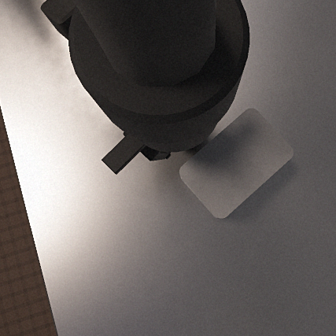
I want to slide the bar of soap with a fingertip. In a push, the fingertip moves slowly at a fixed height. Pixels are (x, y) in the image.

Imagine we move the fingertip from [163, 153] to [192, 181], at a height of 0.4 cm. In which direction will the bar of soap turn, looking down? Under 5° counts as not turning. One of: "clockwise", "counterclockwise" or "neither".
counterclockwise
